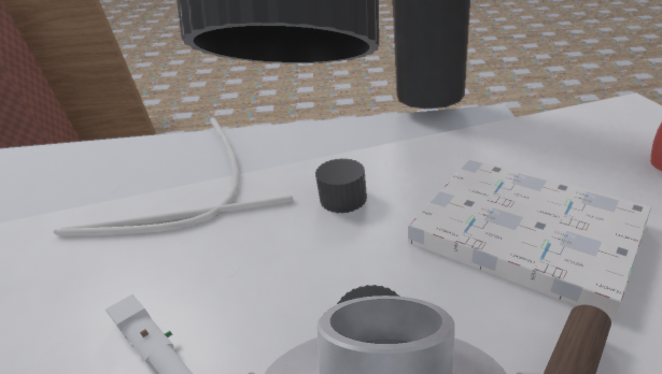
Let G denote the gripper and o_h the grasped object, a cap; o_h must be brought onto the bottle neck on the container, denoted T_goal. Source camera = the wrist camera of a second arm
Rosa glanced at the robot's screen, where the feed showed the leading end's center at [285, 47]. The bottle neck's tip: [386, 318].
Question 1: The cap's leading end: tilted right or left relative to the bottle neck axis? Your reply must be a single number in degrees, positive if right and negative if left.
1.0
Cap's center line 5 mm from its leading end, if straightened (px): [283, 19]
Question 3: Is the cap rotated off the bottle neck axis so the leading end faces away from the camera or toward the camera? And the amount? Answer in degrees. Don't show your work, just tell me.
Toward, 1.0°
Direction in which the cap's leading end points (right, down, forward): [0.01, 0.97, 0.25]
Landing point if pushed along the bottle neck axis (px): [299, 320]
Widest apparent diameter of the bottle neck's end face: 132 px
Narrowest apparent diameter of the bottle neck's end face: 53 px
